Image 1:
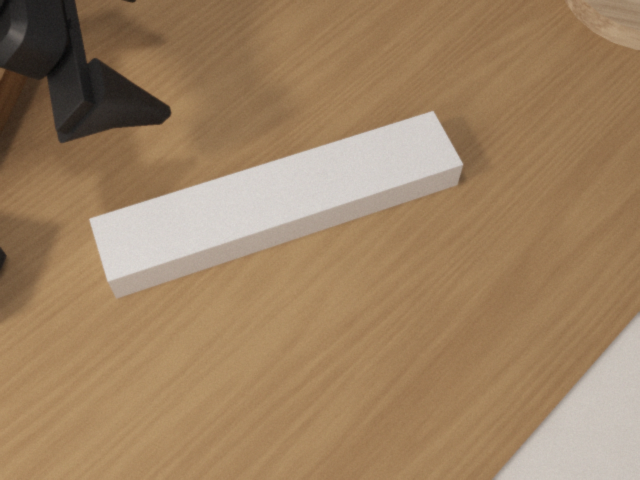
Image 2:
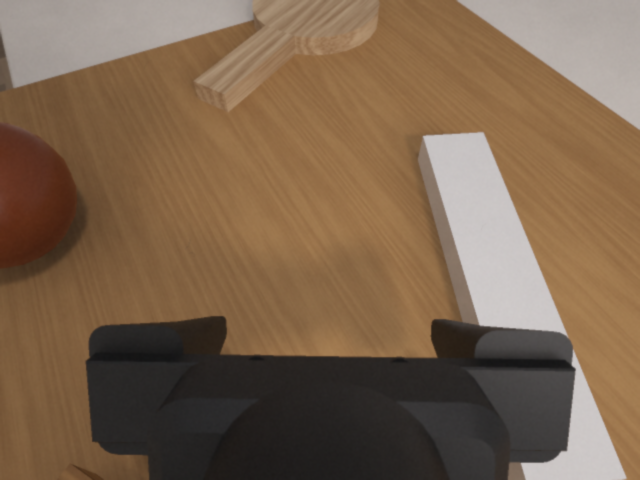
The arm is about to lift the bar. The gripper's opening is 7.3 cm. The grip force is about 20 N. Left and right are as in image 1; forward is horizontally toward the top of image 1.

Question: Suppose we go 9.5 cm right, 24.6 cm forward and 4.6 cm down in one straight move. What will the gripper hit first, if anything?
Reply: The ball
